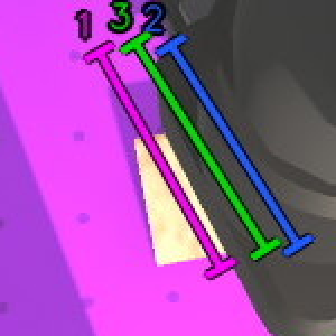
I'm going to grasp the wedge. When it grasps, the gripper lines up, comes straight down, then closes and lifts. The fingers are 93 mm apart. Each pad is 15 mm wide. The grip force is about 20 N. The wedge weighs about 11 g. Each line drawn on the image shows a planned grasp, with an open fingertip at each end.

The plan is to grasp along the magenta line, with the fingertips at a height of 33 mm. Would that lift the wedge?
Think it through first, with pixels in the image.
Open fingertips: (99, 52) and (220, 268)
Way in: clear.
Between the pads: nothing. They close 8 mm short of it.
Answer: No.
